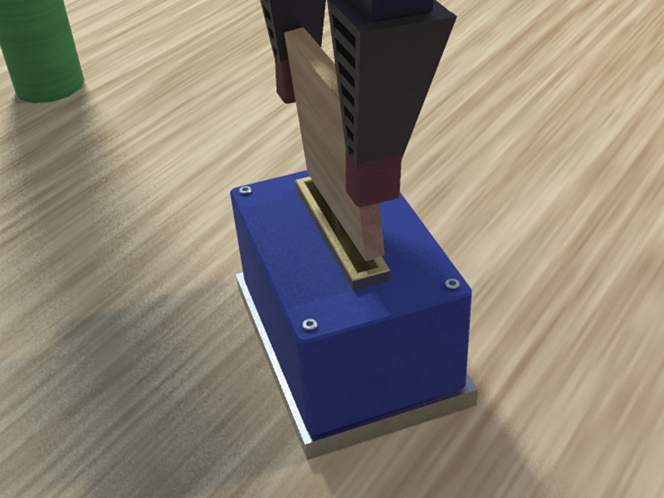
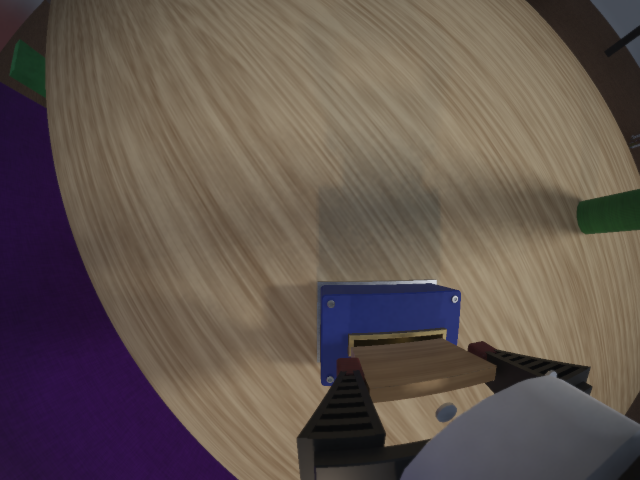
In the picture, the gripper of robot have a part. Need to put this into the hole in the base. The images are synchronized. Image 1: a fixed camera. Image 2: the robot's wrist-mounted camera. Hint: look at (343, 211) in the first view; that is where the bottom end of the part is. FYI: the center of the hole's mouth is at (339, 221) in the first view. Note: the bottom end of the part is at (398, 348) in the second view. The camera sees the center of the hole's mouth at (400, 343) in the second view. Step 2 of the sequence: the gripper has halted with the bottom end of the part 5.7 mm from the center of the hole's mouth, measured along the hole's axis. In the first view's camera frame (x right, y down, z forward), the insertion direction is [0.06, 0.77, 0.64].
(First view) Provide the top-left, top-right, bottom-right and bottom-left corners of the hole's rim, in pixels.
(304, 181), (323, 177), (378, 266), (357, 272)
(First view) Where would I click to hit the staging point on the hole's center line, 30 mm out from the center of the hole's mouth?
(334, 147)
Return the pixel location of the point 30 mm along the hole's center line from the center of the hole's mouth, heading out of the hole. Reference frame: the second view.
(417, 362)
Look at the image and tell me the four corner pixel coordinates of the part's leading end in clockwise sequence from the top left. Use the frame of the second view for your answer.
(351, 347), (442, 338), (441, 348), (351, 357)
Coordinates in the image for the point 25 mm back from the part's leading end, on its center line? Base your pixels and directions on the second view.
(413, 362)
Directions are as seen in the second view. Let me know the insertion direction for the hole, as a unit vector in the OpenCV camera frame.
[-0.01, 0.05, 1.00]
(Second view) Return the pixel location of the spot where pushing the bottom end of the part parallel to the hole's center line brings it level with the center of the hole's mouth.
(395, 345)
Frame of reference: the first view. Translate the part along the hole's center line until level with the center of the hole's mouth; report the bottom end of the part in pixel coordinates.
(344, 224)
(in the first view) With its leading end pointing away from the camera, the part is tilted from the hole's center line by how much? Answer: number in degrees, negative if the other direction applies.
+1.0
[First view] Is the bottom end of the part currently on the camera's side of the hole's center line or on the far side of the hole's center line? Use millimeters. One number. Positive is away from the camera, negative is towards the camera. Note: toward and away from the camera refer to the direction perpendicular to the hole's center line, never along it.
-2
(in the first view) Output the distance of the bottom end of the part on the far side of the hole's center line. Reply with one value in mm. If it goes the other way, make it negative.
-2
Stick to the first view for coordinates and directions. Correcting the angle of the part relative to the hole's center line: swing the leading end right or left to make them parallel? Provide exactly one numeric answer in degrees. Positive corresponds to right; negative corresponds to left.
-3.4
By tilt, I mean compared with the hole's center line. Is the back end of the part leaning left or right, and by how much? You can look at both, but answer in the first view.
Left, 3.4°
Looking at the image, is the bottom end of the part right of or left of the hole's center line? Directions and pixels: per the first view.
Right
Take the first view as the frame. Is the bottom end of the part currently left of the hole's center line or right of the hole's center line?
Right
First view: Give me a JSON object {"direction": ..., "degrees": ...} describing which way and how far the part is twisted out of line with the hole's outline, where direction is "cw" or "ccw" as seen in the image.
{"direction": "ccw", "degrees": 1.5}
